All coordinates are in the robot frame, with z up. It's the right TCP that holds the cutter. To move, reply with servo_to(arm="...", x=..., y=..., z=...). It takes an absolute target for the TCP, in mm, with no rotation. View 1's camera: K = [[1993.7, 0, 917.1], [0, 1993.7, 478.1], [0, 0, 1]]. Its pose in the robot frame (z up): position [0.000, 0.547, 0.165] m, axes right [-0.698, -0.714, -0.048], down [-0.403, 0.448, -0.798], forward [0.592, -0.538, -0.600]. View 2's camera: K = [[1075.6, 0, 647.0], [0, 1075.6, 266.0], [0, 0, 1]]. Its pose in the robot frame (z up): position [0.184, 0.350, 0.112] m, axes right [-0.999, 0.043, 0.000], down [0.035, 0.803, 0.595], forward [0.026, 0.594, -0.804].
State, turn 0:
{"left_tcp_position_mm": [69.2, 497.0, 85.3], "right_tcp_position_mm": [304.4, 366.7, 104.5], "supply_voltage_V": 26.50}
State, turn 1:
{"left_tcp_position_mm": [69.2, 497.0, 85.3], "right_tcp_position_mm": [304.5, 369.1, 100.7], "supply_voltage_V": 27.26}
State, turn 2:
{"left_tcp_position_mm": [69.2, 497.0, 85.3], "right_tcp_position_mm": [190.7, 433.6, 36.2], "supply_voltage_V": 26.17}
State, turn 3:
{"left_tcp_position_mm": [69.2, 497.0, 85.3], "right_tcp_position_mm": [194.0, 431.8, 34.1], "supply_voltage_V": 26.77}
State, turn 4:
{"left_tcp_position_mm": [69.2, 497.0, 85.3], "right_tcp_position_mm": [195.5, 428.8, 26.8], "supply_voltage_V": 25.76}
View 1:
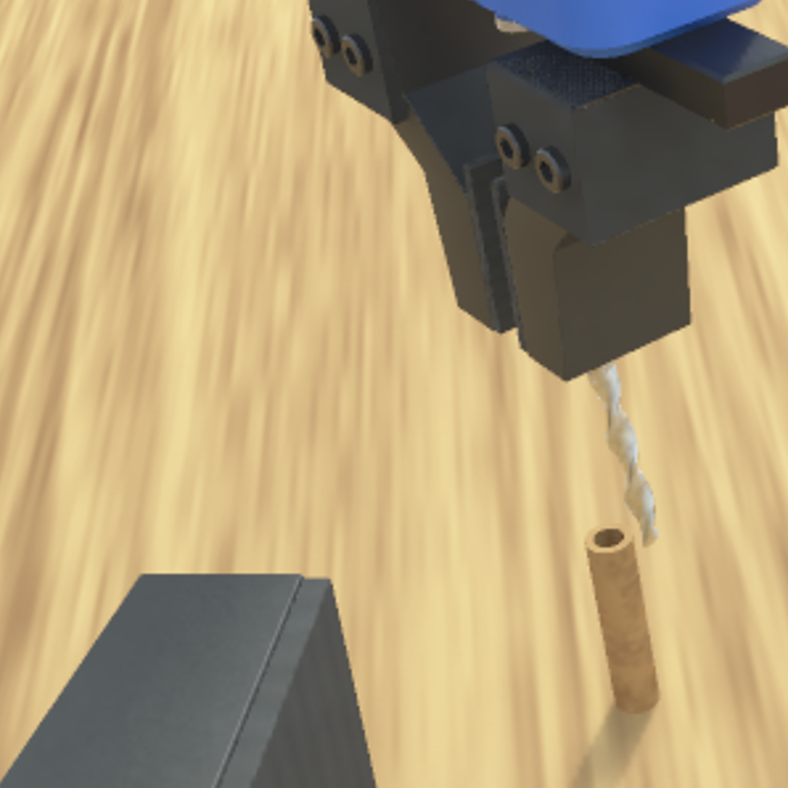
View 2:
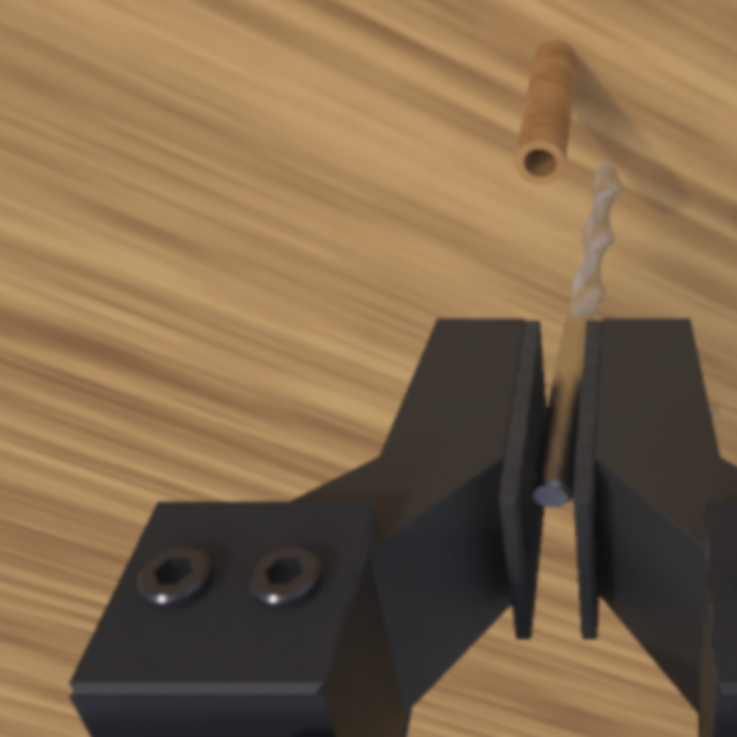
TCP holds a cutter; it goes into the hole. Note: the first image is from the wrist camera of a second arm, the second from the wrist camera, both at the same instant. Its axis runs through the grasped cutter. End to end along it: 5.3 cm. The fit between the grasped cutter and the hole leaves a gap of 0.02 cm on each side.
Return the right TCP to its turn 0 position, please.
servo_to(arm="right", x=304.4, y=366.7, z=104.5)
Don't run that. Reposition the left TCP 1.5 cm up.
servo_to(arm="left", x=69.2, y=497.0, z=100.3)
